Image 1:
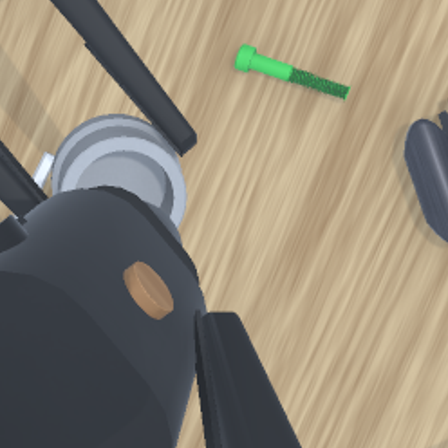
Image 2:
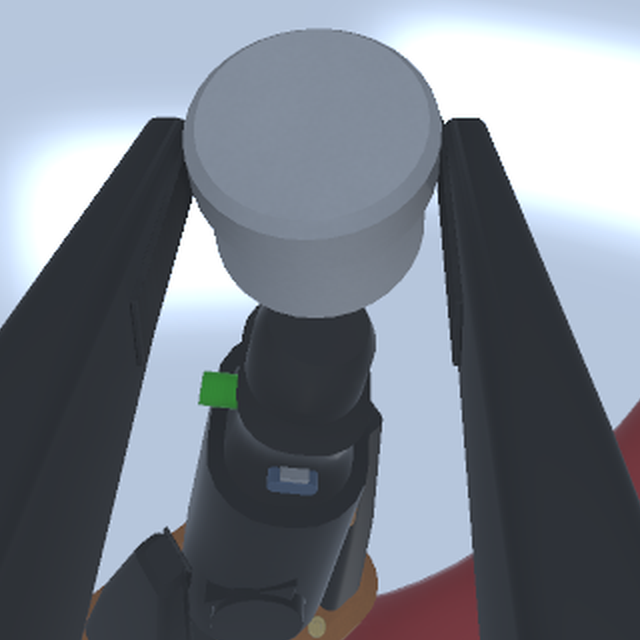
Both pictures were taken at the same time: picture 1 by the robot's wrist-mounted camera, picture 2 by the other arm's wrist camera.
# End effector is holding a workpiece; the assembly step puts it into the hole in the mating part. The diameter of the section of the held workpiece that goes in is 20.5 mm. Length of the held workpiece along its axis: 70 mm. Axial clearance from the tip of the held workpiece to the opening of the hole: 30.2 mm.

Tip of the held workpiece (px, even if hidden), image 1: (133, 243)
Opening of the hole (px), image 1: (123, 199)
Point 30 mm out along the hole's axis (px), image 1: (139, 239)
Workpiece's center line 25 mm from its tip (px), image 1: (107, 286)
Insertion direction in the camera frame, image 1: [-0.10, -0.23, 0.97]
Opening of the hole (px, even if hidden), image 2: (320, 220)
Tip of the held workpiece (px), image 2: (319, 320)
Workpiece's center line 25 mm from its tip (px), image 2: (293, 411)
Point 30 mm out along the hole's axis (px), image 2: (327, 319)
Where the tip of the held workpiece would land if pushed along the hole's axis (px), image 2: (310, 220)
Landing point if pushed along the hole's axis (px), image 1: (119, 203)
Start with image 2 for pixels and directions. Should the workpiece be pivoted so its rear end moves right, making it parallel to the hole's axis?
Yes
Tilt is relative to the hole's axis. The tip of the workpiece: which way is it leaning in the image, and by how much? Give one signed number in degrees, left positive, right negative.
-14°
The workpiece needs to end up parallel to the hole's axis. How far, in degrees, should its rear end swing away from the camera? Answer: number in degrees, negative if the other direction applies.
10
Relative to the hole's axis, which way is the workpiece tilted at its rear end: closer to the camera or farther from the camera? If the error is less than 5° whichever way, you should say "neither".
Closer
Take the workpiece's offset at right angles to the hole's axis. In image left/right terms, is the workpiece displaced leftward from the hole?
Yes
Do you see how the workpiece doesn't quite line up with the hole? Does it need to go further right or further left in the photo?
It needs to go further right.
